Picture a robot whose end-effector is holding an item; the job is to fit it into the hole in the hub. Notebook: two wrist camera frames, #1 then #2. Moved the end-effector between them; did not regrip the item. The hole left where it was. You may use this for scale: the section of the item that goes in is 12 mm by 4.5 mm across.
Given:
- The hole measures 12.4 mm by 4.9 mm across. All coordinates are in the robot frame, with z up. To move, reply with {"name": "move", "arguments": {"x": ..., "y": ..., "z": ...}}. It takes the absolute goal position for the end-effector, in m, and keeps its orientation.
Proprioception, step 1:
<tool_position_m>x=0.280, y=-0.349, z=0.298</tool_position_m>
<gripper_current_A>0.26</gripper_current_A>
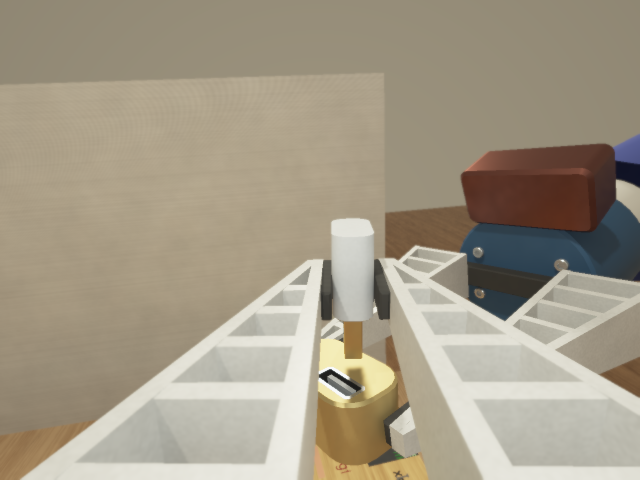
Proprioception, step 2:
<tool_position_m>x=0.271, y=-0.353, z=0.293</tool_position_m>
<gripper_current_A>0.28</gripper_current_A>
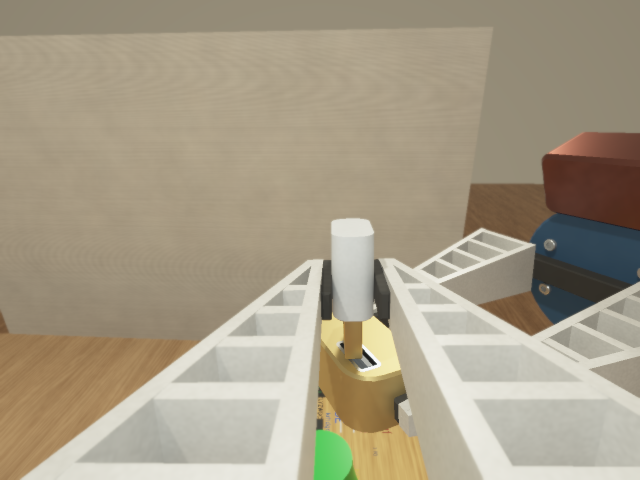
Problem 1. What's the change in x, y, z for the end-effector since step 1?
x=-0.009, y=-0.004, z=-0.005
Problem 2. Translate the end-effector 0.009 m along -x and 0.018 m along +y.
{"name": "move", "arguments": {"x": 0.262, "y": -0.335, "z": 0.293}}
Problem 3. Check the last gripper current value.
0.28 A
